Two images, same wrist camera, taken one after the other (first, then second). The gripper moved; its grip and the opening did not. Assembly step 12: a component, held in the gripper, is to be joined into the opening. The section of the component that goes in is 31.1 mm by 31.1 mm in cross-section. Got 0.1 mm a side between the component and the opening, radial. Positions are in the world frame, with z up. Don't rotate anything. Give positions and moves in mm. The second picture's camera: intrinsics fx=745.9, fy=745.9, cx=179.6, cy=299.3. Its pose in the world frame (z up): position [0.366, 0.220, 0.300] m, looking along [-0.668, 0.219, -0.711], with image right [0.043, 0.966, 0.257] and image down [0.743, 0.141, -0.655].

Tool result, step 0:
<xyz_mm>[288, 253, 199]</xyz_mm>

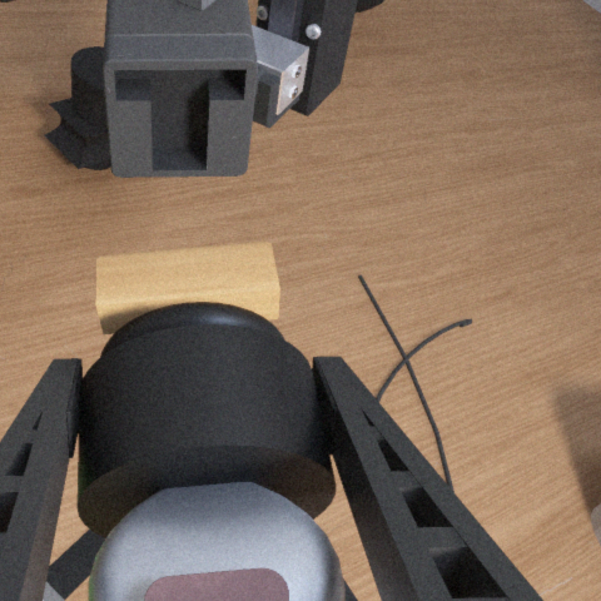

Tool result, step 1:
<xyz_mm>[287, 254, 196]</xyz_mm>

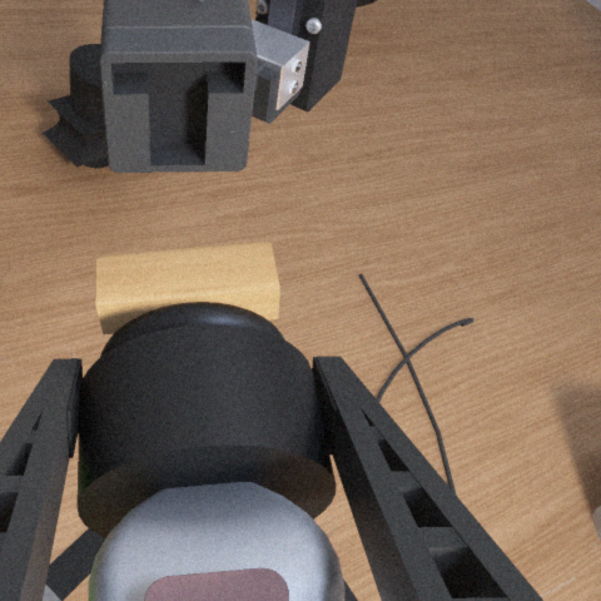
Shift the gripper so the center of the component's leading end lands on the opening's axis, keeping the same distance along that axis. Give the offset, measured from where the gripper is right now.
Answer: [0, 1, -4]
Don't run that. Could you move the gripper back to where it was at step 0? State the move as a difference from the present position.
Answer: [1, -1, 3]
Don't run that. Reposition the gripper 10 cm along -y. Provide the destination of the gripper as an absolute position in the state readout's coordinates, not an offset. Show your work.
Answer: Now at [287, 254, 196]
Move by [0, -100, 0]
x: 287 + 0 = 287
y: 254 - 100 = 154
z: 196 + 0 = 196
So: [287, 154, 196]
